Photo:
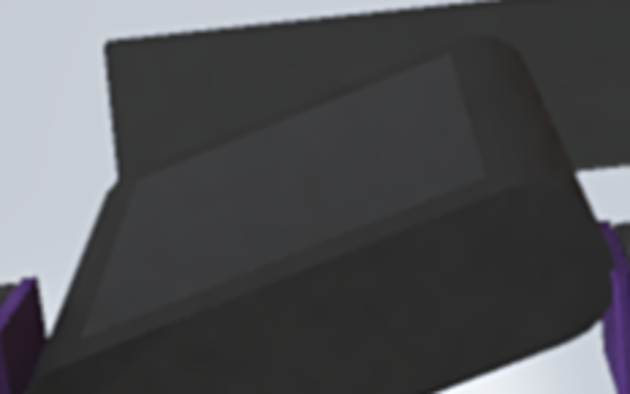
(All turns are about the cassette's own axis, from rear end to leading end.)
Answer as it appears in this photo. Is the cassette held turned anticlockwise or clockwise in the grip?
Anticlockwise

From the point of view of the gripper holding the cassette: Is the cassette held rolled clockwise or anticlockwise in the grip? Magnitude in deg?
Anticlockwise, 16 deg

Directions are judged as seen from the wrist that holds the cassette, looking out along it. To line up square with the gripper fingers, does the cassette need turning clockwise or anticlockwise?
Clockwise
